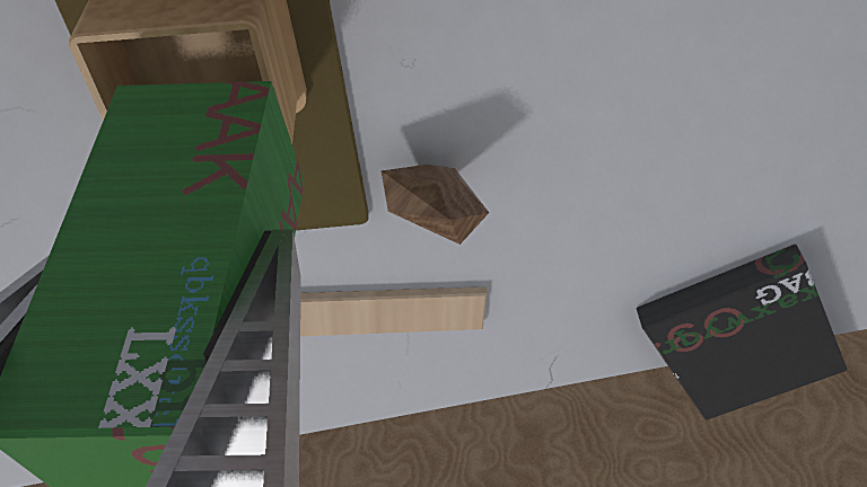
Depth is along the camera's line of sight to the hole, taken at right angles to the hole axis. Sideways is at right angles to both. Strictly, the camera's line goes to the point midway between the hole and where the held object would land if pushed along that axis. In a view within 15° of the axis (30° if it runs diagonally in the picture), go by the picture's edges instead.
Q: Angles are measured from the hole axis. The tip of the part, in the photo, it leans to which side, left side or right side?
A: right
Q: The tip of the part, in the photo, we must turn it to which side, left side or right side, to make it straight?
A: left
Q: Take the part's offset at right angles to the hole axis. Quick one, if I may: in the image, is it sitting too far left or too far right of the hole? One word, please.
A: right
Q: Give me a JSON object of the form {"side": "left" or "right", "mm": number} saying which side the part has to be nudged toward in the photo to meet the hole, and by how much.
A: {"side": "left", "mm": 6.7}
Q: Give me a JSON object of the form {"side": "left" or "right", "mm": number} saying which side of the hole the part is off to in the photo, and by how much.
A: {"side": "right", "mm": 6.7}
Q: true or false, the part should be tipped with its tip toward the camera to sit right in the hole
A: false
